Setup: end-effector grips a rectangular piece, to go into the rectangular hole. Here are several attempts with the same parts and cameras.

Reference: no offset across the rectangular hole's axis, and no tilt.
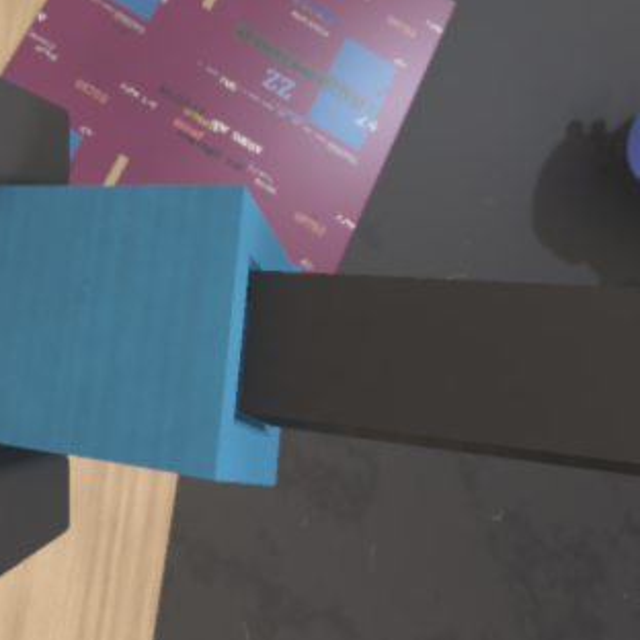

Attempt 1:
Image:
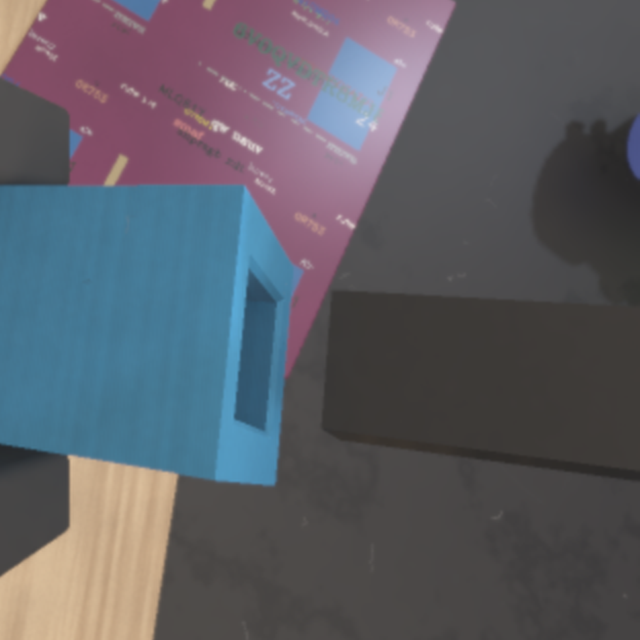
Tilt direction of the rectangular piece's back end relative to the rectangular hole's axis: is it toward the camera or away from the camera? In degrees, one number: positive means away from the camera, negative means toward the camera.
0
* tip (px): (336, 370)

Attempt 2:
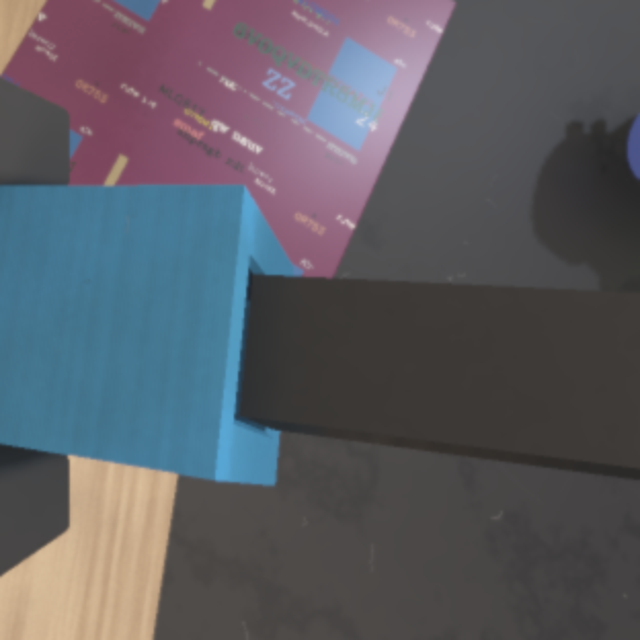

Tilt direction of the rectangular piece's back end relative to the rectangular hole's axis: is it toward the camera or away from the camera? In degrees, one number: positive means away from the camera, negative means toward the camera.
0
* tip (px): (263, 357)

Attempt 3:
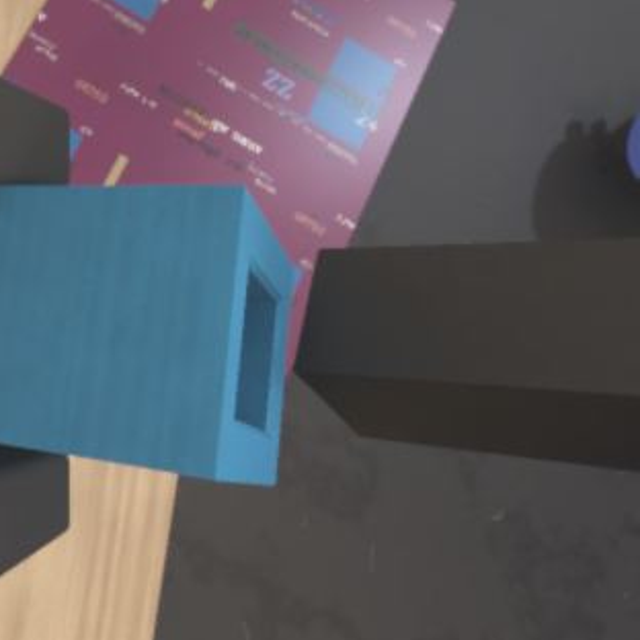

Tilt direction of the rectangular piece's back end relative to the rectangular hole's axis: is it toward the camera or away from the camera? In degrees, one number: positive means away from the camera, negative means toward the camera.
-16
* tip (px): (339, 346)

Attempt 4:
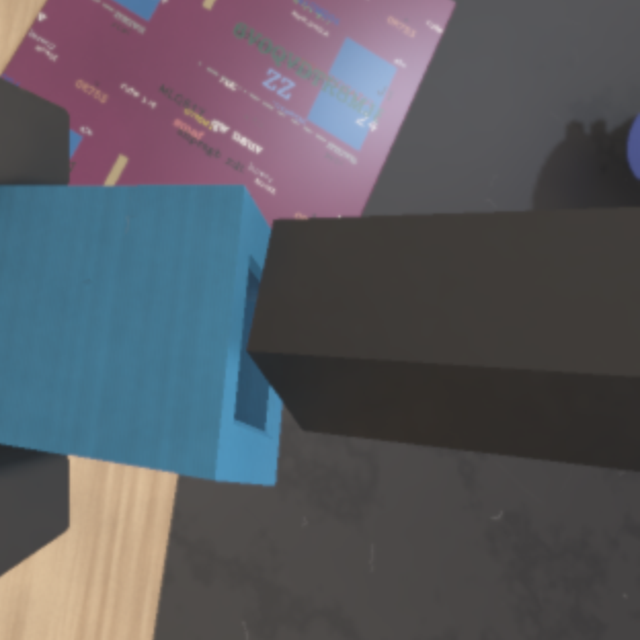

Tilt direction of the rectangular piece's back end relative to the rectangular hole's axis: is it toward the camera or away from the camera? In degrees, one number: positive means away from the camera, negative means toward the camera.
-9
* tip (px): (288, 329)

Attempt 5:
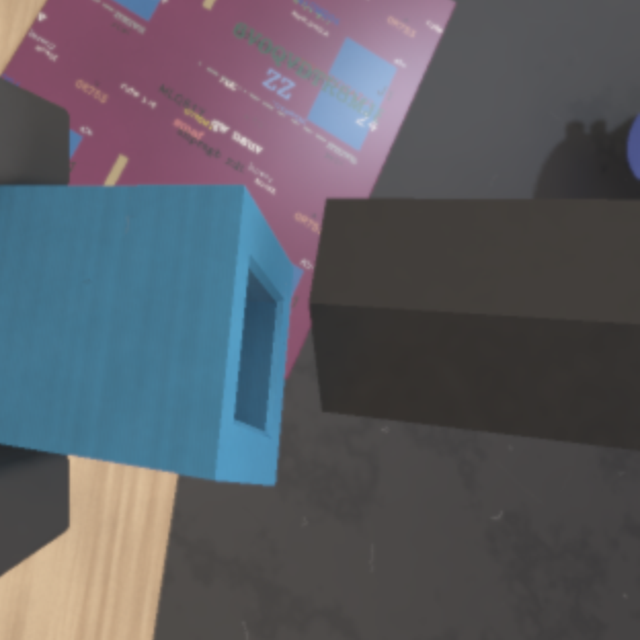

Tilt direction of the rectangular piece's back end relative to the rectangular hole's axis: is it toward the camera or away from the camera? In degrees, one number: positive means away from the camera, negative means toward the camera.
0
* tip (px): (323, 307)
